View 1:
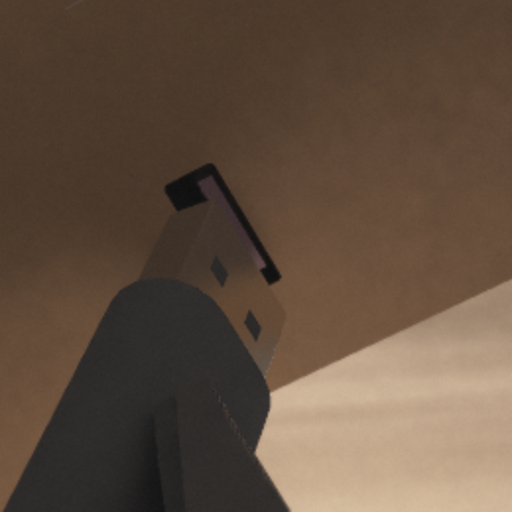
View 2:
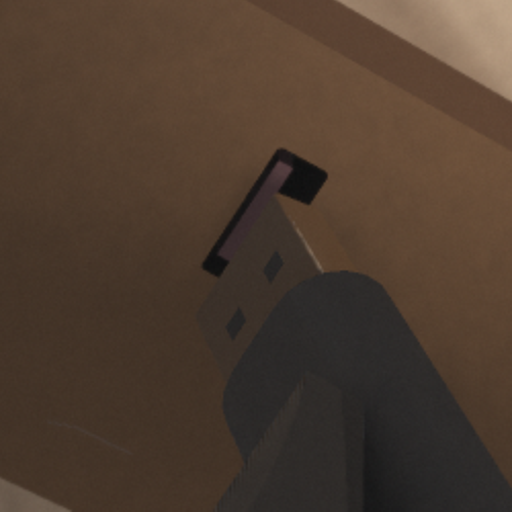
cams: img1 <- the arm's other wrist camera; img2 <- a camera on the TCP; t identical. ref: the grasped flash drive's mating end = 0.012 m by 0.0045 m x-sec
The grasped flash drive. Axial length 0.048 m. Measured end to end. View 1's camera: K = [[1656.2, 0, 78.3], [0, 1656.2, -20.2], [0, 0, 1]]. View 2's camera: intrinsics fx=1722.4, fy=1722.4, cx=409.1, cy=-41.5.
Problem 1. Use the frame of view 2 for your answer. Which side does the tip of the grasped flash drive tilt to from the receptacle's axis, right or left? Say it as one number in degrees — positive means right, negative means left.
-14.2
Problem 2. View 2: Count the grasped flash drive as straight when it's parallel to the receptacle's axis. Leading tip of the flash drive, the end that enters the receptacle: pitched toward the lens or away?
Toward the lens
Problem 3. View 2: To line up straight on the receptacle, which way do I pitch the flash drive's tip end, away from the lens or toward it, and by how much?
Away from the lens, 9.6°
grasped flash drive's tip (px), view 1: x=229, y=264
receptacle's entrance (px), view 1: x=222, y=233
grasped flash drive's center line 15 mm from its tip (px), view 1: x=179, y=381
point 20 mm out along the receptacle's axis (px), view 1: x=224, y=350
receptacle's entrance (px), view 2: x=264, y=220
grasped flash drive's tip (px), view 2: x=256, y=262
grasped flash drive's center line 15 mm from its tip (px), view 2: x=319, y=379
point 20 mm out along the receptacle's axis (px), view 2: x=276, y=341
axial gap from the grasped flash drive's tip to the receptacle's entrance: 0.75 cm
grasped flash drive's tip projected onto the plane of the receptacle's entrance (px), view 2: x=253, y=220
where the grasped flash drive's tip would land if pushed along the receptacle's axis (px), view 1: x=228, y=224
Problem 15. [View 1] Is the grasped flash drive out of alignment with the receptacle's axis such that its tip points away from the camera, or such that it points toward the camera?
toward
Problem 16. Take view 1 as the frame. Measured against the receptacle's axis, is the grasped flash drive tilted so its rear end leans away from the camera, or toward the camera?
away
